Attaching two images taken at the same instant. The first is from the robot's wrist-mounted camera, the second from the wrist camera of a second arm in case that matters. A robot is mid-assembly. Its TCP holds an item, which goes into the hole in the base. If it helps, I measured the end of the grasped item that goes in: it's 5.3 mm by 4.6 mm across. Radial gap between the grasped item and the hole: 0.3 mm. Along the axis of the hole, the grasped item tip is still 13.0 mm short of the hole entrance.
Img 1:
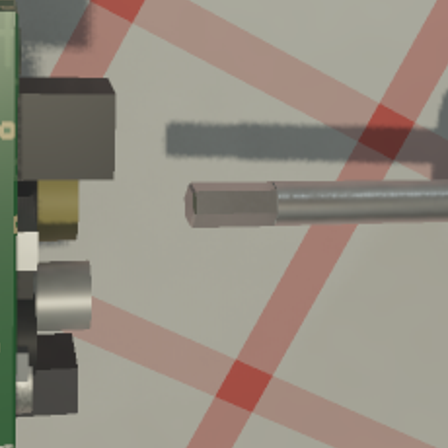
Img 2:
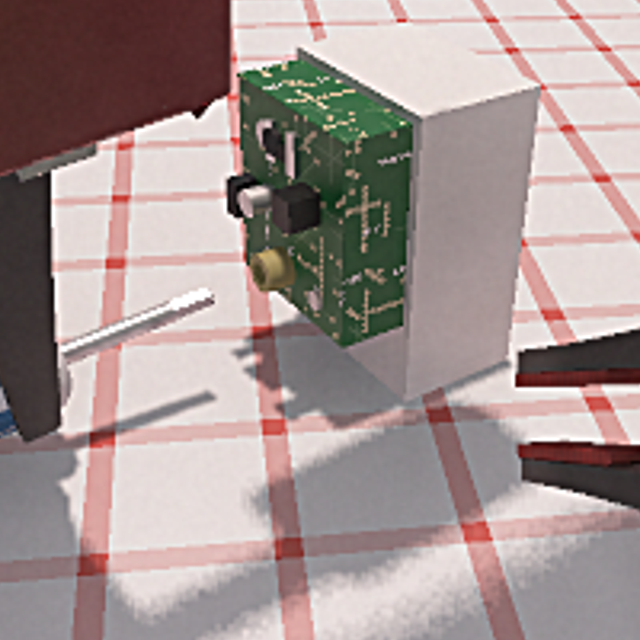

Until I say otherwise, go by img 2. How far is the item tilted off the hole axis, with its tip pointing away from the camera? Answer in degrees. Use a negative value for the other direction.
-4
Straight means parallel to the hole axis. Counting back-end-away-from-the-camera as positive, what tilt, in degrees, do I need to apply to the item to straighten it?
-4 degrees
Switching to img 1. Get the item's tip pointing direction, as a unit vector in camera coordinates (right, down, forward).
[-0.93, -0.01, -0.36]
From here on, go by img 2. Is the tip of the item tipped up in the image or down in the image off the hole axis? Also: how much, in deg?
Up, 3°
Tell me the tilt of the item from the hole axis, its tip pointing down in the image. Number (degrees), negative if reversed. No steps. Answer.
-3
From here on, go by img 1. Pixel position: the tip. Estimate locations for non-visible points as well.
(188, 205)
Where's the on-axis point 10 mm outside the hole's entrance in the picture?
(166, 193)
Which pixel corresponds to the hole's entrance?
(75, 194)
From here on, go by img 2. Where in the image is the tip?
(209, 296)
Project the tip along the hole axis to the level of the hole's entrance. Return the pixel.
(255, 281)
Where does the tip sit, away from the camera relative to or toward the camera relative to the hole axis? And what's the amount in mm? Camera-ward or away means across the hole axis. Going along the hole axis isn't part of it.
Away, 3.9 mm
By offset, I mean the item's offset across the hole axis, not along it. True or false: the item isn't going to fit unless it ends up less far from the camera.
True
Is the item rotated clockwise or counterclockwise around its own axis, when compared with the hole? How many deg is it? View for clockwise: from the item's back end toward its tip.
Counterclockwise, 8°
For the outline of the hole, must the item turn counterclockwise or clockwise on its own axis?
Clockwise
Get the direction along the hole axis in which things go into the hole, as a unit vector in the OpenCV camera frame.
[0.82, -0.32, 0.47]
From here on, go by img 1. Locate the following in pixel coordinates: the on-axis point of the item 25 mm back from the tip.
(388, 201)
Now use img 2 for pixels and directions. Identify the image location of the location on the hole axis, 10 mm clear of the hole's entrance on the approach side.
(224, 285)
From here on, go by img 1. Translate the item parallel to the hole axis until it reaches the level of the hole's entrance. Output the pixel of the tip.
(73, 207)
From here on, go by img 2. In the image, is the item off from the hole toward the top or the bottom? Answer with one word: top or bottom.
bottom
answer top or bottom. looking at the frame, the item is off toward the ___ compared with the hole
bottom
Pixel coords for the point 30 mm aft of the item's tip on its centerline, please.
(96, 341)
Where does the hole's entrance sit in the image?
(259, 274)
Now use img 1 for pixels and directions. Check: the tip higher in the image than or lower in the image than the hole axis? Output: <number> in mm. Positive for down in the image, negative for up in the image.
+1.4
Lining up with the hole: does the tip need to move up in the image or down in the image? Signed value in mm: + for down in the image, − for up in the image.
-1.4
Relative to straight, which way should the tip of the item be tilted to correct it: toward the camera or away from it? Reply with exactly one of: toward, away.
away
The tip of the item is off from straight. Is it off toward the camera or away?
toward
